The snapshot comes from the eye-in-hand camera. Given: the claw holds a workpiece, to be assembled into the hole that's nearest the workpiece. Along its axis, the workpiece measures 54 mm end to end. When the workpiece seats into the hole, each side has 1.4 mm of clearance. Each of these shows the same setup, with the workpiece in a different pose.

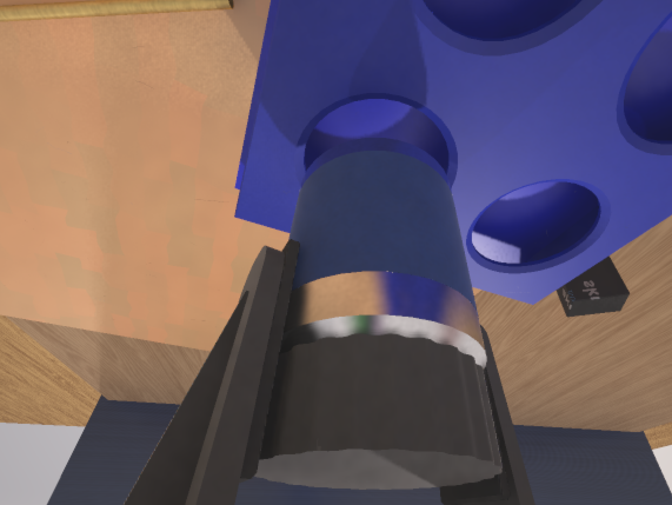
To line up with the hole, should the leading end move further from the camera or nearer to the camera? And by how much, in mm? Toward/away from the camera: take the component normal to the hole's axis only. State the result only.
further, 1.0 mm
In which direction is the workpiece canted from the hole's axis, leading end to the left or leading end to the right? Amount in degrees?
0°
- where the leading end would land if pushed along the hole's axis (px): (375, 169)

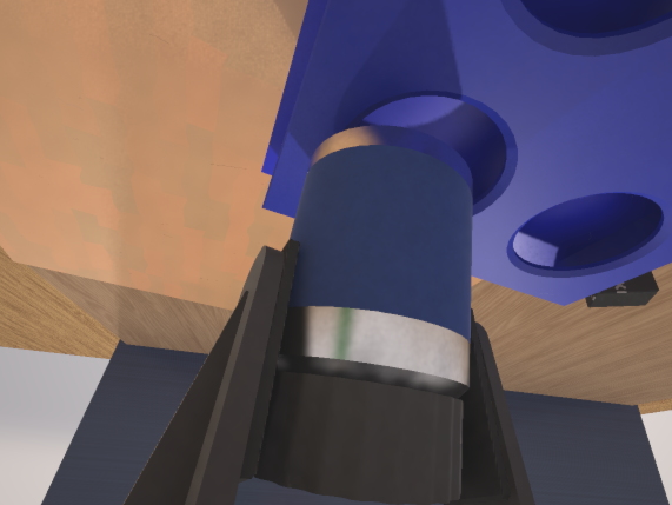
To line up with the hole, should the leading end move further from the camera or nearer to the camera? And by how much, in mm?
further, 3.4 mm
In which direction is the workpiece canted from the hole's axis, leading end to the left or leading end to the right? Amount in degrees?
right, 4°
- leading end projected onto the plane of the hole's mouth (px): (391, 162)

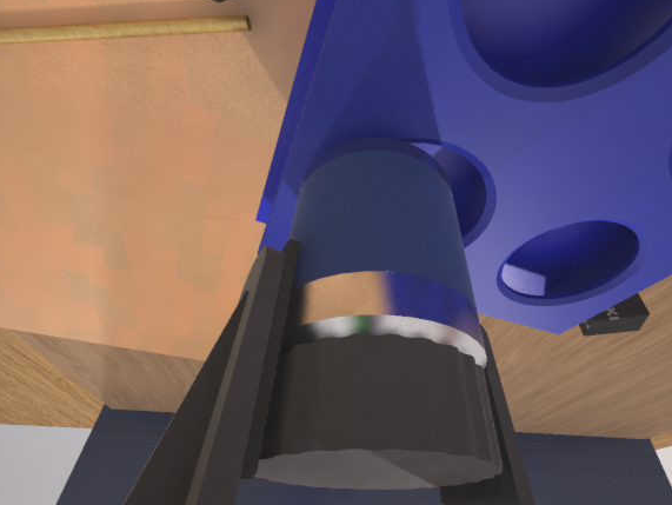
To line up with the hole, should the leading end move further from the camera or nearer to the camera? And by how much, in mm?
further, 5.5 mm
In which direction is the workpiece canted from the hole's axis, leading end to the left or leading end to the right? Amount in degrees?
0°
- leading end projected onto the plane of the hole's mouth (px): (375, 198)

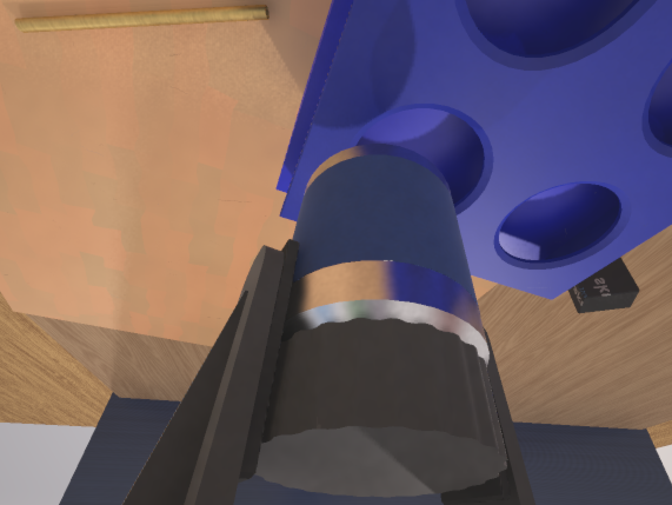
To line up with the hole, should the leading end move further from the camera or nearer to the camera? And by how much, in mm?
further, 4.7 mm
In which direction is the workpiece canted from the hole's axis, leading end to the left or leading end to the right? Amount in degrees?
0°
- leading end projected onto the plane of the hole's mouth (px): (377, 164)
